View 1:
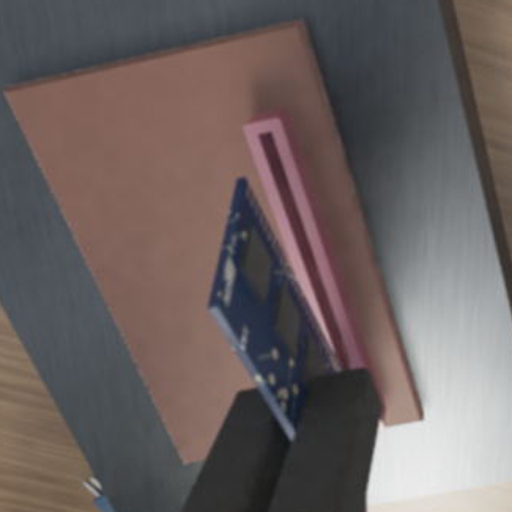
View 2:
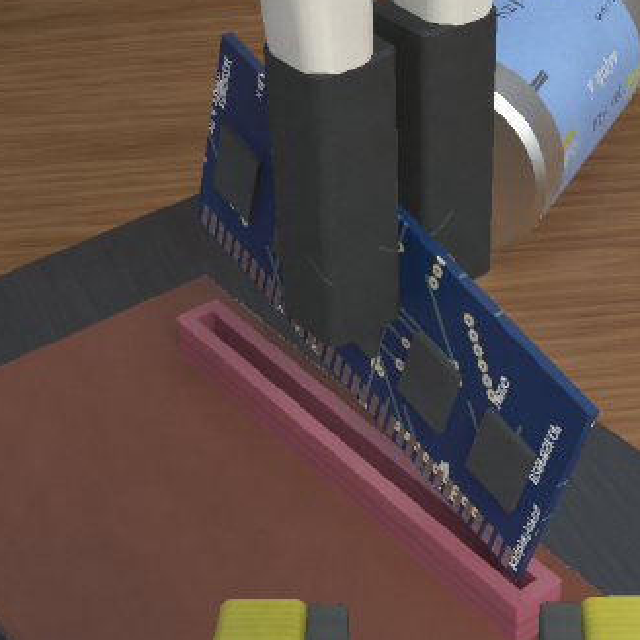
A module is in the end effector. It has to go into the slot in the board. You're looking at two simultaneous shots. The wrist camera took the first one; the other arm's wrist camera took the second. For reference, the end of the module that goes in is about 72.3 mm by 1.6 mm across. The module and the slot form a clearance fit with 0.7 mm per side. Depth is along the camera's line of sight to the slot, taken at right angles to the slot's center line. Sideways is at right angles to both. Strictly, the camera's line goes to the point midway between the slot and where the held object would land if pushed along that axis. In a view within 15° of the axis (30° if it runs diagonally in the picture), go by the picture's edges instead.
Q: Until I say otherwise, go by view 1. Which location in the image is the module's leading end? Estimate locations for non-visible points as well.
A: [311, 315]
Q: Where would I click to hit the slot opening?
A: [319, 291]
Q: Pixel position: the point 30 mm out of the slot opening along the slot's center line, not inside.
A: [288, 373]
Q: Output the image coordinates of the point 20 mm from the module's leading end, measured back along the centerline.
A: [305, 391]
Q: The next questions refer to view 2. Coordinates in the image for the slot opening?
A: [350, 436]
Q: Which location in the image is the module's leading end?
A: [349, 384]
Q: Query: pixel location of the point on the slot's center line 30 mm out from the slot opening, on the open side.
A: [341, 258]
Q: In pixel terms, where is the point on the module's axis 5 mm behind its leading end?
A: [355, 359]
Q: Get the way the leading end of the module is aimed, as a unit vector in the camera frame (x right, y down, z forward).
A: [-0.21, 0.63, 0.74]
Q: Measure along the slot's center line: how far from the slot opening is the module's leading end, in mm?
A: 10 mm
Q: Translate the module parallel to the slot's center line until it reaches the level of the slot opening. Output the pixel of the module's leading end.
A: [351, 437]
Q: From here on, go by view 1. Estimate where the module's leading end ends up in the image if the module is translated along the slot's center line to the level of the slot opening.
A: [320, 292]
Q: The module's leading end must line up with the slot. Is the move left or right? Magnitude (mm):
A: 0 mm
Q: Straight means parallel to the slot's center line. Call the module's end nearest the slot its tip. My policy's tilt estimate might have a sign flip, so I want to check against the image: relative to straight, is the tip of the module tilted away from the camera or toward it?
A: The tip is tilted toward the camera.
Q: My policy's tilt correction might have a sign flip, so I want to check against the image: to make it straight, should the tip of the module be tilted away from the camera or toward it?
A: The tip should be tilted away from the camera.
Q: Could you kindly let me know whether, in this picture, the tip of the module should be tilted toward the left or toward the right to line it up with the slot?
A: The tip should be tilted toward the right.
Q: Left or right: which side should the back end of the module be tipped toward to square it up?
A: Left
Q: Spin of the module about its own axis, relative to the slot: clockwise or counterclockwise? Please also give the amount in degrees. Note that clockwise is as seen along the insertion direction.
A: 0 degrees
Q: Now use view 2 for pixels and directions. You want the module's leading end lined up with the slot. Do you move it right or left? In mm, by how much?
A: 0 mm
